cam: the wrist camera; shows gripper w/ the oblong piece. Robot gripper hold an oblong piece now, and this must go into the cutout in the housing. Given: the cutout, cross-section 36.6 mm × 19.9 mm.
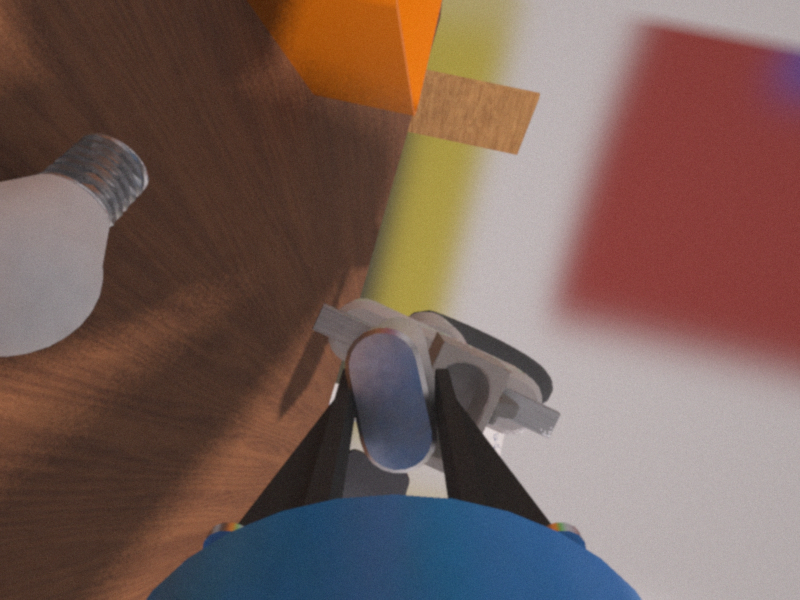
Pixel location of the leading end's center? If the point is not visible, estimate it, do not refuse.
(403, 368)

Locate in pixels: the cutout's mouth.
(452, 411)

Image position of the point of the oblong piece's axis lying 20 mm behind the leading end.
(399, 379)

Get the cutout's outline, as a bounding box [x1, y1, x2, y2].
[414, 363, 489, 459]

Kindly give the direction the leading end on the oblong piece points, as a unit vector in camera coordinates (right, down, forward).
[0.07, -0.02, 1.00]

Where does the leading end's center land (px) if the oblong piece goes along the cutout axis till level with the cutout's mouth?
(403, 362)

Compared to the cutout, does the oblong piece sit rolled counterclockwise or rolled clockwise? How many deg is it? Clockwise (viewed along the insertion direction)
37.4 deg counterclockwise

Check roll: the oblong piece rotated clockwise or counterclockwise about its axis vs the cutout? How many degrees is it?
37.4 deg counterclockwise

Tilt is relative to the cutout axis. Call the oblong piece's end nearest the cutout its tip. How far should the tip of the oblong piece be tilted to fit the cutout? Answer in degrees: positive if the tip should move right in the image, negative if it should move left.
-4.7°

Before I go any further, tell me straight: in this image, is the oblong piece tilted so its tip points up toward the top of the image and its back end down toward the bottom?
No

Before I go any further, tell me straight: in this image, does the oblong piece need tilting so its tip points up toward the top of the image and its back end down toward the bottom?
Yes

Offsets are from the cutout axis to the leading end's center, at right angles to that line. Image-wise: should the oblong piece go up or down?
Down

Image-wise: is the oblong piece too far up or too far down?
Too far up

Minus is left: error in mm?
-17.6 mm

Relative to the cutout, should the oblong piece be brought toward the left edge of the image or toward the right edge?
It should be brought toward the right edge.

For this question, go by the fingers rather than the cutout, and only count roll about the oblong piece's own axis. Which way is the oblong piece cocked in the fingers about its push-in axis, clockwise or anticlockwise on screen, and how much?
anticlockwise, 12.6°

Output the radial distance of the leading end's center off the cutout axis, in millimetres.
25.0
